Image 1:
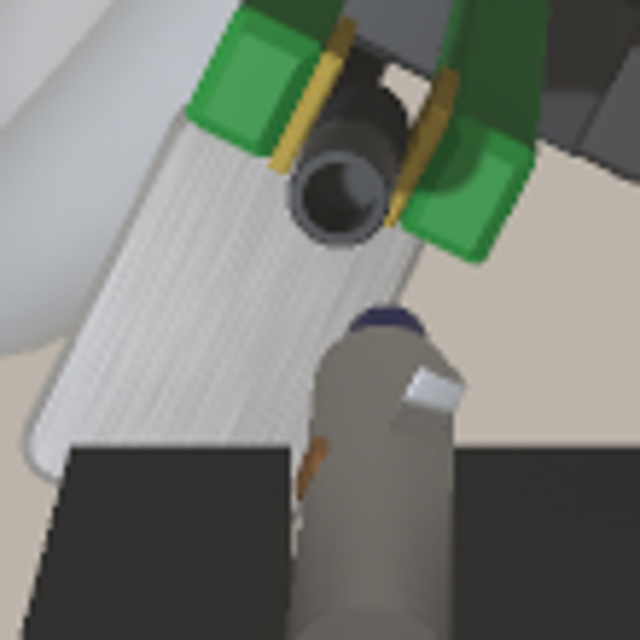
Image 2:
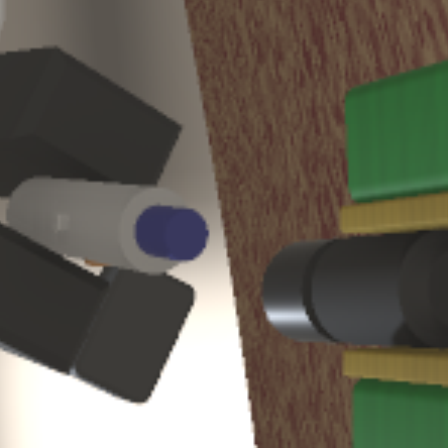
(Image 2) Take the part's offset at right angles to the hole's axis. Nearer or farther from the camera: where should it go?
nearer
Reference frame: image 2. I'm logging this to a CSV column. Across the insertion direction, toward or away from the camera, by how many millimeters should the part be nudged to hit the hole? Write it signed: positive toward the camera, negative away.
2
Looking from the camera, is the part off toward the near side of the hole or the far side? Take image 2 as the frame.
Far side
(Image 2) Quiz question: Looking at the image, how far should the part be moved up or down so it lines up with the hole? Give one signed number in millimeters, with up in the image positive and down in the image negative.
-6 mm
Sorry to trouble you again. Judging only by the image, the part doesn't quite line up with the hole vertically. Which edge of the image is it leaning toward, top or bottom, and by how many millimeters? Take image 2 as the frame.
Top, 6 mm
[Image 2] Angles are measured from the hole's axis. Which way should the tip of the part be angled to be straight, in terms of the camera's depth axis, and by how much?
Toward the camera, 8°
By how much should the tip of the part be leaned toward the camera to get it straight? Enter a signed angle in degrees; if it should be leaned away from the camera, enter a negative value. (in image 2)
8°
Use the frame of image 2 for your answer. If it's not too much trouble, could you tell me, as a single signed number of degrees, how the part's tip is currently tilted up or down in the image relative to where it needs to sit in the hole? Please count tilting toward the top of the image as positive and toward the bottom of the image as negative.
-8°
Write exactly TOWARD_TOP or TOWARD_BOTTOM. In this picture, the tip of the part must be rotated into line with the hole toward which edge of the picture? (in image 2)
TOWARD_TOP
